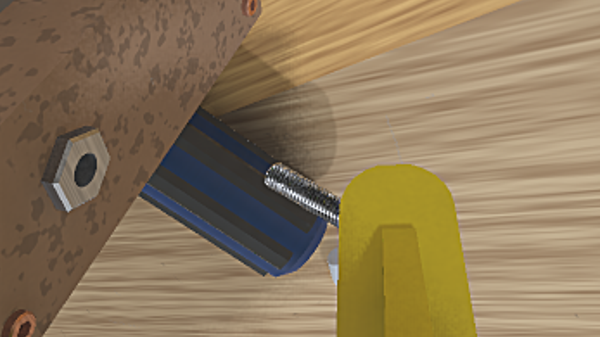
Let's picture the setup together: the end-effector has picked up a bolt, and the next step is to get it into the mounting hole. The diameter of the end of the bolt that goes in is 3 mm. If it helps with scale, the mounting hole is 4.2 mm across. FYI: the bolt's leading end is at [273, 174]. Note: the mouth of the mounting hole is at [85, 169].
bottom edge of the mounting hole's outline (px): [80, 187]
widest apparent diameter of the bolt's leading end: 26 px
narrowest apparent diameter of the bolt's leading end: 14 px
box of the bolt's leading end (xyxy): [264, 162, 282, 186]
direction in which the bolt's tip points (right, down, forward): [-0.79, -0.36, 0.50]
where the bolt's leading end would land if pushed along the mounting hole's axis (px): [106, 137]
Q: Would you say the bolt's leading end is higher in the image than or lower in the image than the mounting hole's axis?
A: higher
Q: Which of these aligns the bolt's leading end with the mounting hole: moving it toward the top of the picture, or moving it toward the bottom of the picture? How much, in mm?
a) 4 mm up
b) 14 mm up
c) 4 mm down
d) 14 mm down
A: c
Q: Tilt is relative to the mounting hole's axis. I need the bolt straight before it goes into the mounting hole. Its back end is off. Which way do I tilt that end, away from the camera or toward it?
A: Away from the camera.
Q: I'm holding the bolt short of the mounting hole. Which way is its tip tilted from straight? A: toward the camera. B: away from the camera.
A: B
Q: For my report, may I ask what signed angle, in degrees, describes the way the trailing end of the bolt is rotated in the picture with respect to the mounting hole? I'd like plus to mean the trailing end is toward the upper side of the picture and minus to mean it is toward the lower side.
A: -15°
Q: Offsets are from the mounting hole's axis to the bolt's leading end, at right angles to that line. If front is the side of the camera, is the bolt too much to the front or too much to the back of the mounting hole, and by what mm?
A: Too much to the back, 2 mm.
